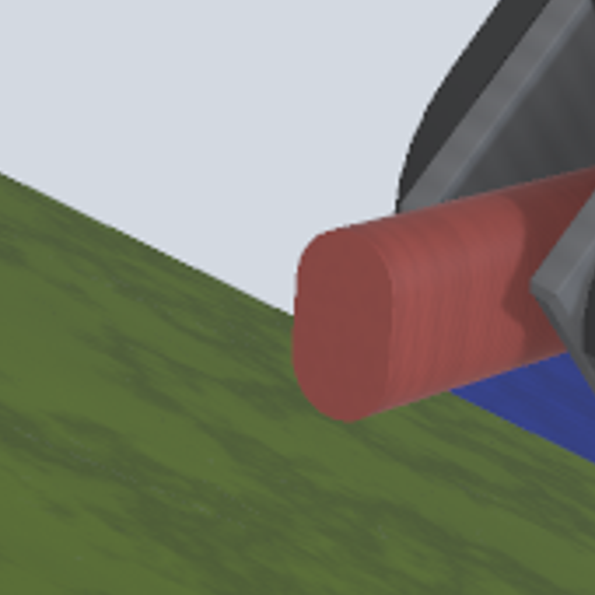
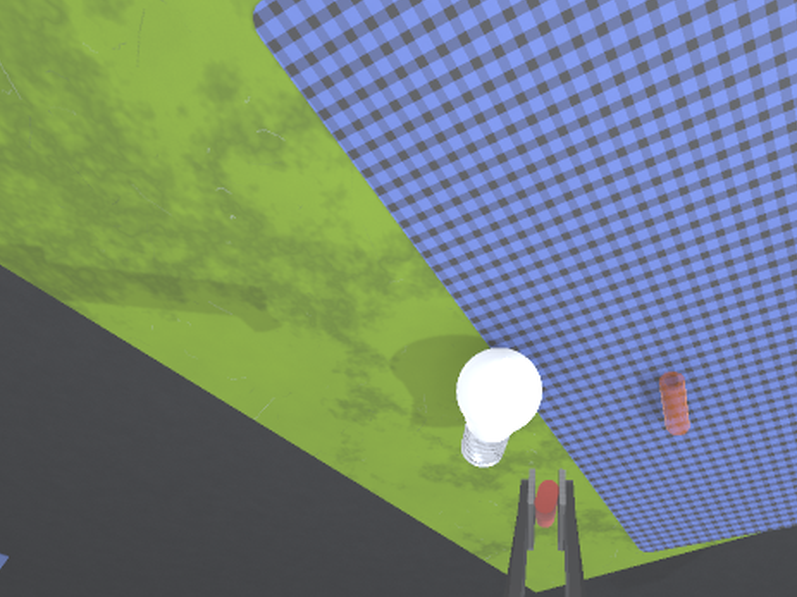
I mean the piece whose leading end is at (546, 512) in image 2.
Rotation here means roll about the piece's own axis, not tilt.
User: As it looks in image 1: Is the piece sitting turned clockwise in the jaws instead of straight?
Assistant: no
